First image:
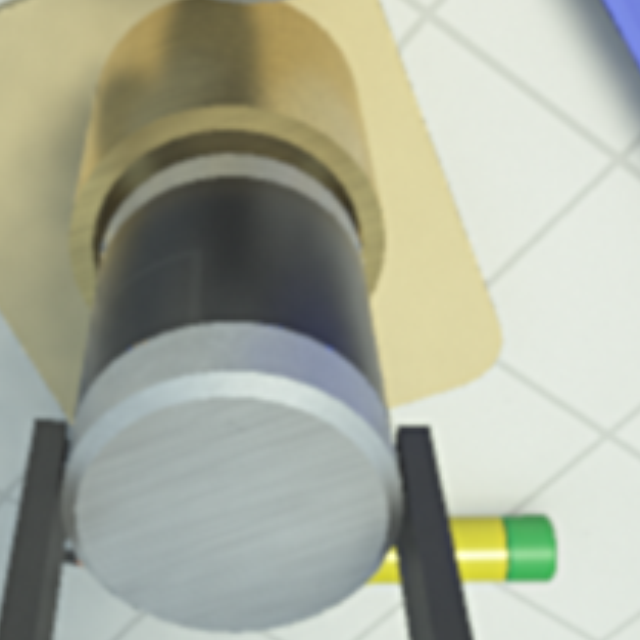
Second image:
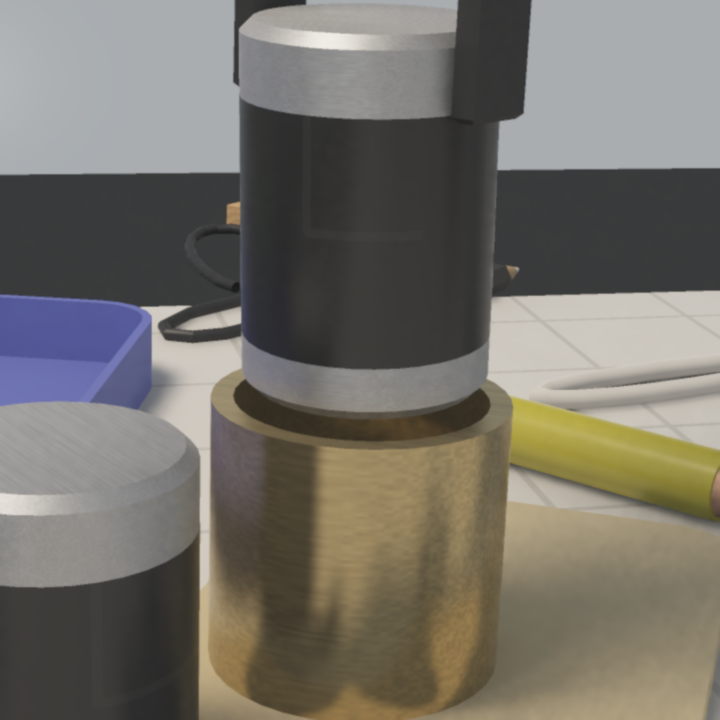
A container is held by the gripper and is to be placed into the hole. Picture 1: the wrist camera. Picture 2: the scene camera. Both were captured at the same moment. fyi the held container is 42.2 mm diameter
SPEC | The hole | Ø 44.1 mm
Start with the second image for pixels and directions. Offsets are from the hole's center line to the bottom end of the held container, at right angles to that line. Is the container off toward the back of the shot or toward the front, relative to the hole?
Toward the back

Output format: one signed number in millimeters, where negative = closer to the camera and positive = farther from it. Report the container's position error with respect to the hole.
1.5

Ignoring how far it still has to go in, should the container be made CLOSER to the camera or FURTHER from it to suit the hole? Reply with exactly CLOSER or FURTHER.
CLOSER

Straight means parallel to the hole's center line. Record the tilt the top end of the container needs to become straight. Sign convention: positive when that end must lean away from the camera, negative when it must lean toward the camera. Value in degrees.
2°

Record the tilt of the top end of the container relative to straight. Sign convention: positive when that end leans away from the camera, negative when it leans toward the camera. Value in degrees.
-2°
